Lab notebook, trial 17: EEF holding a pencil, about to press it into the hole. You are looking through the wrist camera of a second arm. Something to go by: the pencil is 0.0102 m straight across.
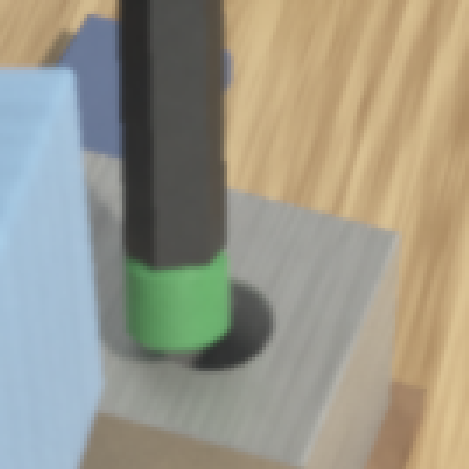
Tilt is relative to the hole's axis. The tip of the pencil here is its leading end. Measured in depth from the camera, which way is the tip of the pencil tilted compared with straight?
Toward the camera
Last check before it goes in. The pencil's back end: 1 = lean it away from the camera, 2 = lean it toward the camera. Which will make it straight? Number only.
2
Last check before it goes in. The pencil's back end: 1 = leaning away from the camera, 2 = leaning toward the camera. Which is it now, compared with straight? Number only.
1
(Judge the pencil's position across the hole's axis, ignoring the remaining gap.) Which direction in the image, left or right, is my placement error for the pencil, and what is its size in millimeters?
Left, 3.6 mm
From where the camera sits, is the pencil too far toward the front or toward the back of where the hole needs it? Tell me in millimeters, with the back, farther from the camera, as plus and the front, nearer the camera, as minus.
-2.7 mm
